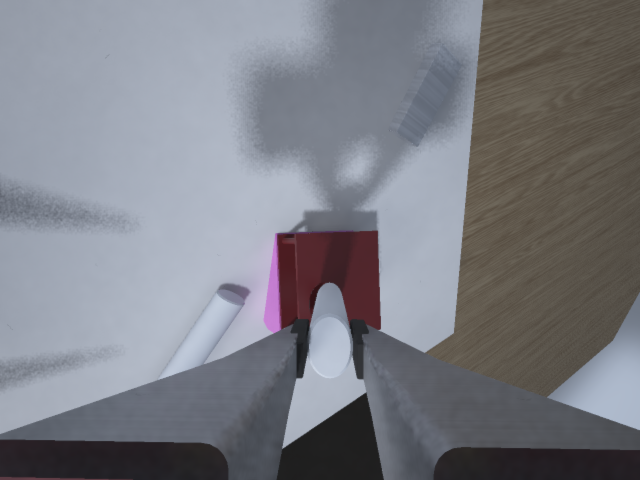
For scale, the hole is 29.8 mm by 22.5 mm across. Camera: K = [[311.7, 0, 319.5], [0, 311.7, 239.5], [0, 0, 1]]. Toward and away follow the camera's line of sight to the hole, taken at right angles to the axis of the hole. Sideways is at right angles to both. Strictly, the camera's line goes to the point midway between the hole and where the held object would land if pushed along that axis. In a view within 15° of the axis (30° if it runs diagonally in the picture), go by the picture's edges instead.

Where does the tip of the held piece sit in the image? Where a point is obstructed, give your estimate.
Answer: (329, 300)
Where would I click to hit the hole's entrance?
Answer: (323, 303)
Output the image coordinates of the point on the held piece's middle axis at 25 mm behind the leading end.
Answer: (329, 307)
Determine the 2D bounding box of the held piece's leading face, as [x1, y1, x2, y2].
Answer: [318, 284, 340, 316]
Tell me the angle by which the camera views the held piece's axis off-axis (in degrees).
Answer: 10
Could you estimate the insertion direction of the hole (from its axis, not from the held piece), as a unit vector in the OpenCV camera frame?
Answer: [-0.50, 0.00, 0.87]
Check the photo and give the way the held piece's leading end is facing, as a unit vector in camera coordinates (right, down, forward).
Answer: [0.03, 0.01, 1.00]
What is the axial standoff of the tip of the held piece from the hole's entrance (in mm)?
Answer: 11.4
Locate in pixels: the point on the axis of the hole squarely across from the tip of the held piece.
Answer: (331, 306)
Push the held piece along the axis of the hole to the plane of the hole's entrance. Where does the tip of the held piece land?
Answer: (321, 298)
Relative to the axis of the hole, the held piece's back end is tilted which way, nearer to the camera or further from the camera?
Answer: nearer
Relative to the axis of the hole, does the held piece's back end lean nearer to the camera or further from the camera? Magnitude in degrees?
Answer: 30° nearer
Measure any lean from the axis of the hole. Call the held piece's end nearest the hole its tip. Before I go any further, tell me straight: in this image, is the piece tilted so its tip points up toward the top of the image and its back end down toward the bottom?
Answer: Yes
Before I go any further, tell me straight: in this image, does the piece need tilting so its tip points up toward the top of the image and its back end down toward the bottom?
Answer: No
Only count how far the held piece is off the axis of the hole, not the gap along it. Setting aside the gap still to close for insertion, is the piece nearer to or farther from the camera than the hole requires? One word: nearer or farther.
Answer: nearer
